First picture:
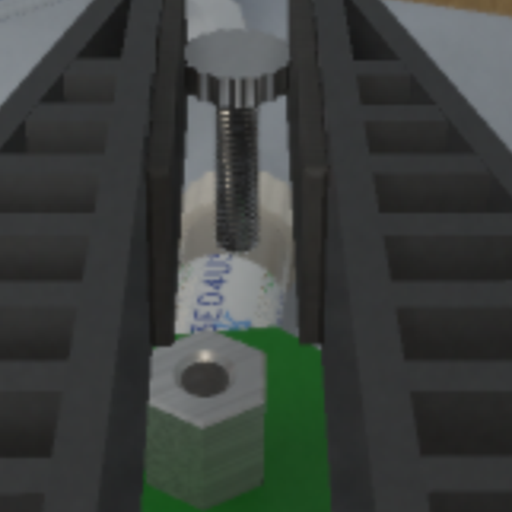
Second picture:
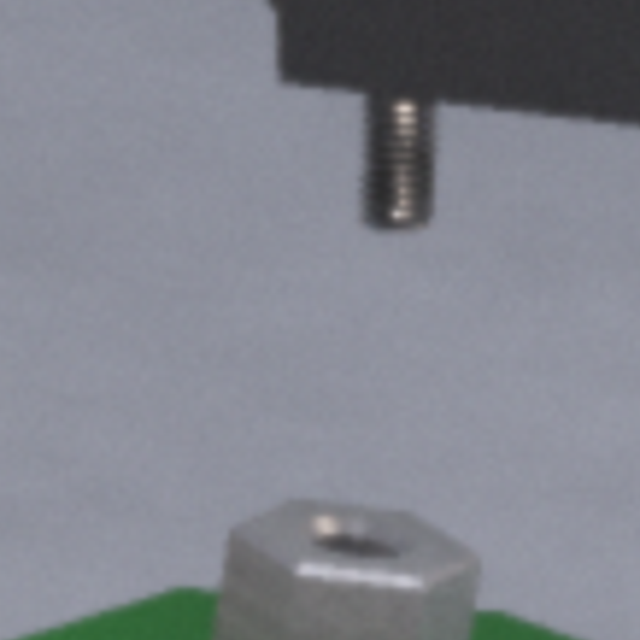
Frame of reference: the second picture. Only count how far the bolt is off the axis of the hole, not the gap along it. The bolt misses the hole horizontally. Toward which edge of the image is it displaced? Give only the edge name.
left
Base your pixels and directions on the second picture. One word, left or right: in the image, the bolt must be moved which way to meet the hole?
right
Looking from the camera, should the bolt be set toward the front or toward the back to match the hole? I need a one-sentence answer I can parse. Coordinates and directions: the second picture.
It should be set toward the front.
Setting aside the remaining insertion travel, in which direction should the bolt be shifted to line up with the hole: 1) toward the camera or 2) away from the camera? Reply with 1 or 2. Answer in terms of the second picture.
1
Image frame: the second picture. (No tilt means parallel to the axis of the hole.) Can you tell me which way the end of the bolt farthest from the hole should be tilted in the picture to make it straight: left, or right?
Right
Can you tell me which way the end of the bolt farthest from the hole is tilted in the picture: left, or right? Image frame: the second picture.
Left
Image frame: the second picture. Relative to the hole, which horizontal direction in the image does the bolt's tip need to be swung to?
Left
